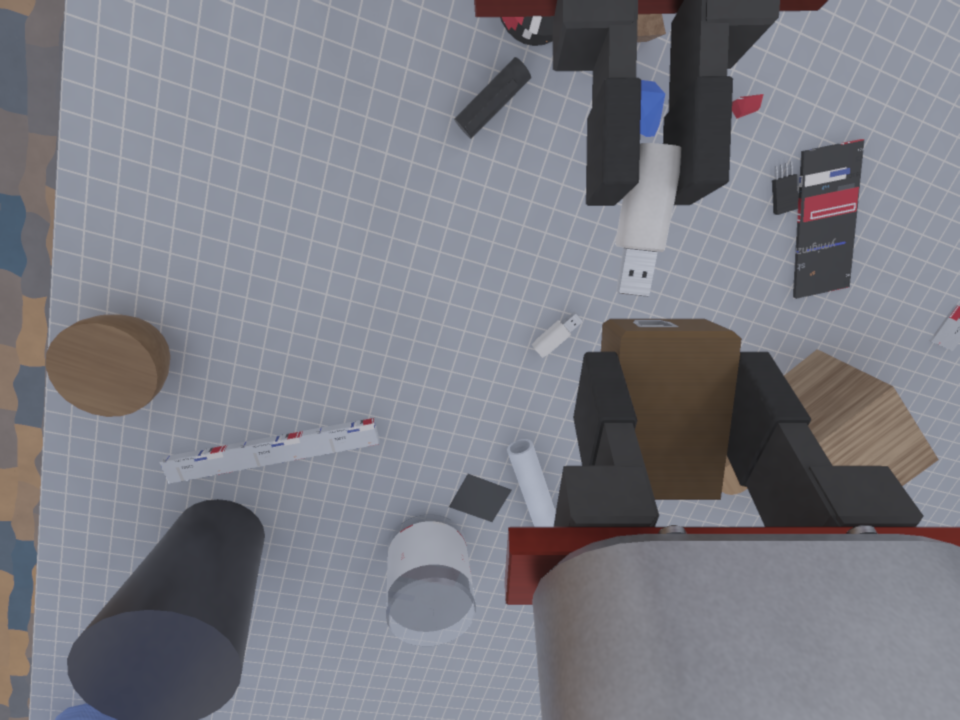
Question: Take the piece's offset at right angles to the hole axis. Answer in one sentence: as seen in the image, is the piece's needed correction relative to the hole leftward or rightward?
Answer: Its needed correction is rightward.

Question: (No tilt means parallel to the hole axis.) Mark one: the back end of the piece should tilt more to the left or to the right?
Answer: left

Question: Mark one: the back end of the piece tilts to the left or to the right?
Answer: right

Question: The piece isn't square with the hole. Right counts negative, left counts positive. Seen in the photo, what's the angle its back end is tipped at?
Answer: -6°
